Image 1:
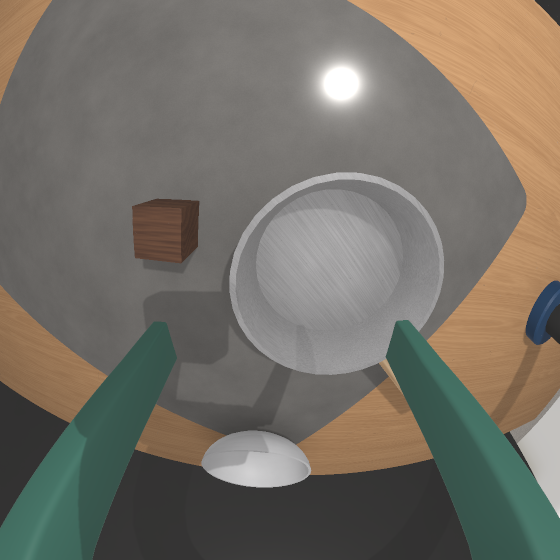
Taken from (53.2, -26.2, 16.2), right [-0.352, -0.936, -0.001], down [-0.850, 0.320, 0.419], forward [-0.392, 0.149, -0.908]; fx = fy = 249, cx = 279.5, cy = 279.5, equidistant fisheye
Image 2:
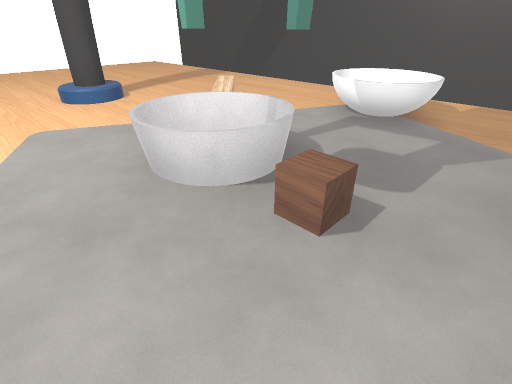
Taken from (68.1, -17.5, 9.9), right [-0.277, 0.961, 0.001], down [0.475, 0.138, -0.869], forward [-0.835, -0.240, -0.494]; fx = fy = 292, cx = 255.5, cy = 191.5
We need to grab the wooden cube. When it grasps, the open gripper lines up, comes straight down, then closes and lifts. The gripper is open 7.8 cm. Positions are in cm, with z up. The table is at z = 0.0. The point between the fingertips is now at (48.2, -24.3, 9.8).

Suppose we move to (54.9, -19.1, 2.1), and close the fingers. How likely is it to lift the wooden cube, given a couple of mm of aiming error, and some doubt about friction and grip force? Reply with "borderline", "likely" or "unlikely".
borderline
